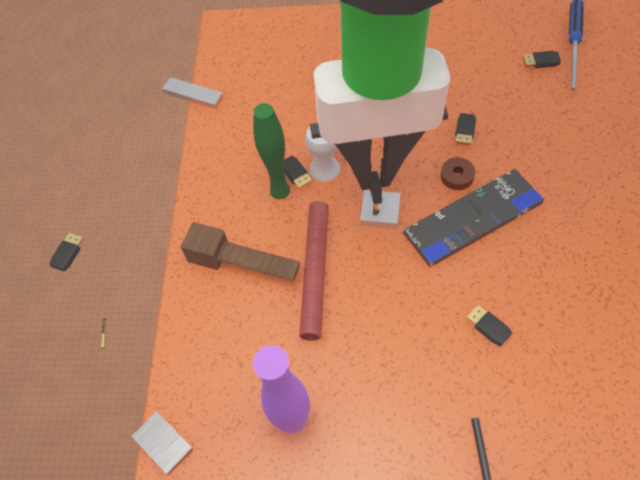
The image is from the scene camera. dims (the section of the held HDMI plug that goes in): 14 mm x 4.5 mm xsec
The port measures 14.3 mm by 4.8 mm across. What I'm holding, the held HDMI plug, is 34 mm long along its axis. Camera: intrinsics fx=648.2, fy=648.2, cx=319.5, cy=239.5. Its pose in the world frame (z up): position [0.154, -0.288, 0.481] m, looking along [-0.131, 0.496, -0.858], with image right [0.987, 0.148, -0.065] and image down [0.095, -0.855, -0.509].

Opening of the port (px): (376,208)
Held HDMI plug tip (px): (376,203)
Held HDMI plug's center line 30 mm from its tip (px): (375,180)
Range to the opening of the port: 56.4 cm
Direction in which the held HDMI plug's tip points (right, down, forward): [0.11, 0.58, 0.81]
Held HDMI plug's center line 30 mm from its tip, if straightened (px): (377,182)
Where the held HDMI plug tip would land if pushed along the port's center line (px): (376,208)
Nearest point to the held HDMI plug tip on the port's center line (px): (376,203)

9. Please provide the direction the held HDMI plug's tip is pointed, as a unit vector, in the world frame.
[0.06, -0.08, -1.00]

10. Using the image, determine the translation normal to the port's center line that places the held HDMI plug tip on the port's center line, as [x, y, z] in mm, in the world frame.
[0.0, 0.2, 0.0]

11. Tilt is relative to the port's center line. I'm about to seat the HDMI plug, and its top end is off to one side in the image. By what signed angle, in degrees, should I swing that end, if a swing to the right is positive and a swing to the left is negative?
3°

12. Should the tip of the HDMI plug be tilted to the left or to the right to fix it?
The tip should be tilted to the left.

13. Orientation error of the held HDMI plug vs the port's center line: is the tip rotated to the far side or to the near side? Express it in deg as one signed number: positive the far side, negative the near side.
-5

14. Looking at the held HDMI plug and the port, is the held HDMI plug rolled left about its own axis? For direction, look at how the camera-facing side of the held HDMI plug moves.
No

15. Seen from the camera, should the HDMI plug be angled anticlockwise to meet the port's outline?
No
